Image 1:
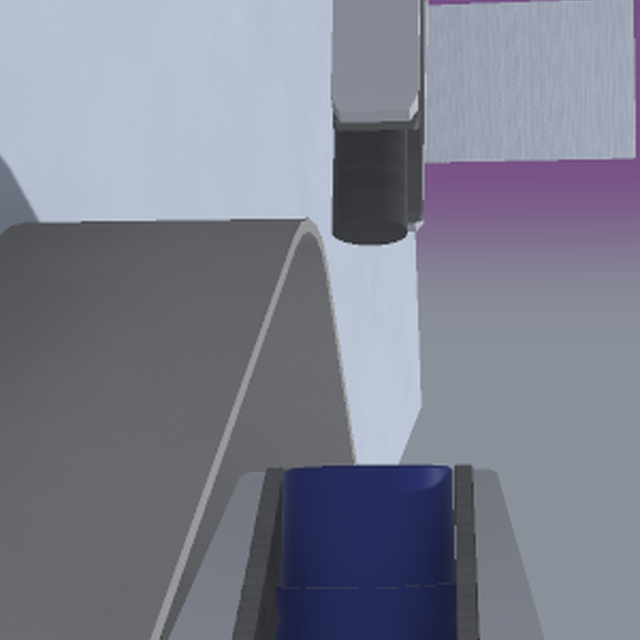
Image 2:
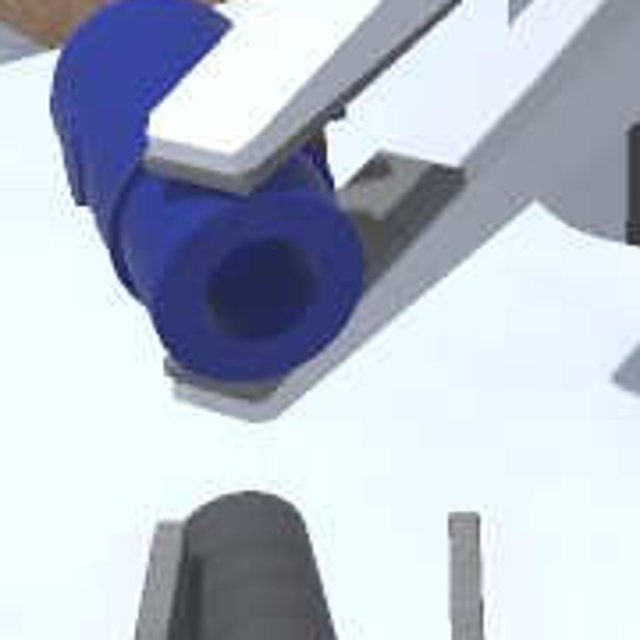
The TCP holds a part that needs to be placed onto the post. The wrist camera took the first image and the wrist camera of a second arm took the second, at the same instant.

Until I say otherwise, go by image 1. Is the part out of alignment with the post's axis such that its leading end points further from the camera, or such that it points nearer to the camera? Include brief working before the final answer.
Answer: If it were straight, the part would be seen about 81° from end-on
It's seen about 88° from end-on
Its tail end leans 88 - 81 = 7° further from the camera, so its leading end points nearer to the camera
Final answer: Nearer

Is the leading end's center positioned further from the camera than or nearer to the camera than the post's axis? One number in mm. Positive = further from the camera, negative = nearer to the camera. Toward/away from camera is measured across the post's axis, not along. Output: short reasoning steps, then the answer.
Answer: Image 1: leading end at (368, 468), post at (369, 232)
Image 2: leading end at (261, 290), post at (239, 547)
Let g be the gap along the axis, d the offset away from image 1's camera, and s the offset to the right in image 1
s ≈ 0.2 mm
In image 1 it looks 24.4 mm out along the axis: 0.94 g + 0.35 d = 24.4
In image 2 it looks 6.0 mm across the axis (right is positive): -1.0 d + 0.04 s = 6.0
Solving: g = 28.2 mm, d = -6.0 mm
Final answer: -6.0
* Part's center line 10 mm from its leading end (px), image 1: (368, 570)
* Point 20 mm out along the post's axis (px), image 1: (367, 401)
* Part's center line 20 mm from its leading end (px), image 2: (197, 171)
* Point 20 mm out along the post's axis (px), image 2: (200, 370)
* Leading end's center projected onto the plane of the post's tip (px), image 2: (329, 523)
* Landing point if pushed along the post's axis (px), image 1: (371, 214)

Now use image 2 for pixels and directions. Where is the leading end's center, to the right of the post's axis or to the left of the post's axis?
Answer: Right

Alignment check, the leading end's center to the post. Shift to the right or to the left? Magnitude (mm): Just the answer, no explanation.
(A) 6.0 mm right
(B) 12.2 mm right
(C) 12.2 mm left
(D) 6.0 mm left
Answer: D
